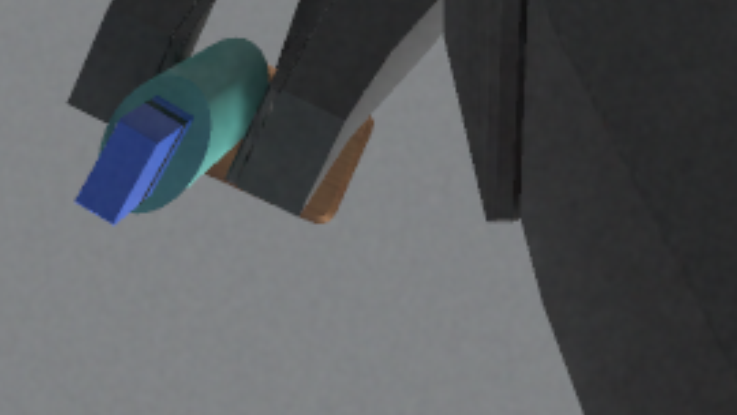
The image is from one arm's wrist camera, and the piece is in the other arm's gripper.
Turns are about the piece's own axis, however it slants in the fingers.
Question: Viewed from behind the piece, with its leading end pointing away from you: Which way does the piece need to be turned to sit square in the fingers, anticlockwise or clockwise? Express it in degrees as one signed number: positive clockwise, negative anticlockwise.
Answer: 4

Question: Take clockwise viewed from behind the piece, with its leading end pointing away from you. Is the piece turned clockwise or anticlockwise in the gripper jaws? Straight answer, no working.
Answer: anticlockwise
